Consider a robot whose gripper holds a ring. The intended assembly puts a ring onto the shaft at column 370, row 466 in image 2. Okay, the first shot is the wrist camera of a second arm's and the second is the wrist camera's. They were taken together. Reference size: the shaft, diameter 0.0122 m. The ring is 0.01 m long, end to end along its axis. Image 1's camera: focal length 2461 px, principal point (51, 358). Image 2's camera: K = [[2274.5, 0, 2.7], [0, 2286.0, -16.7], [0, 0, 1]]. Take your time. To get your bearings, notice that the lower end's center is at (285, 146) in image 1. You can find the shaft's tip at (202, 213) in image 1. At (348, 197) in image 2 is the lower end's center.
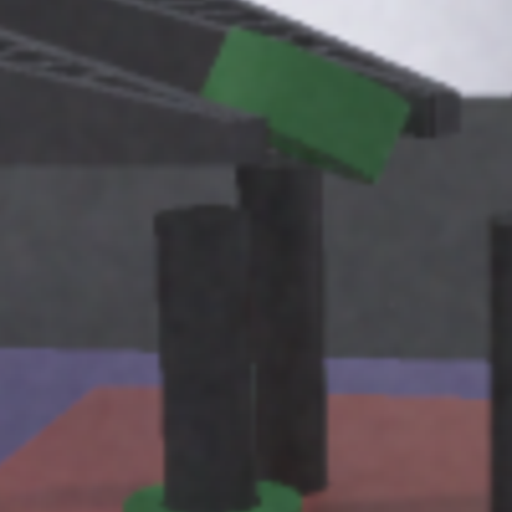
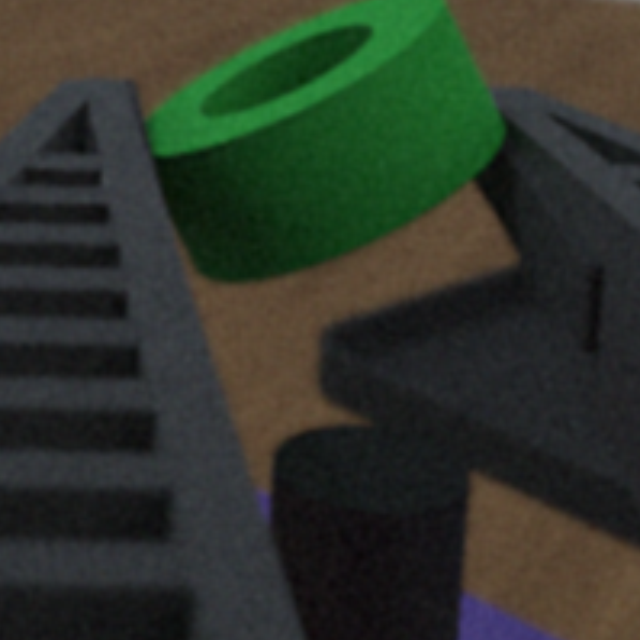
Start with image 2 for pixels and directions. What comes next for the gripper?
Swing the ring's back end 28.6° right, pivoting on its lower end. Move the ring 3 mm right and 19 mm to the near side. Then push it straight on.
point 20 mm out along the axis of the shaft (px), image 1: (196, 55)
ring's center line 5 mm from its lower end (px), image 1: (303, 108)
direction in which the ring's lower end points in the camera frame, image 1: [-0.40, 0.91, 0.03]
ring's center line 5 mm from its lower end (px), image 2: (317, 134)
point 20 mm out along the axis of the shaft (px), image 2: (391, 155)
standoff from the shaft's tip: 11 mm
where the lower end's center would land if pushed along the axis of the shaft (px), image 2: (339, 342)
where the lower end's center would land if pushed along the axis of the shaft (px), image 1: (288, 234)
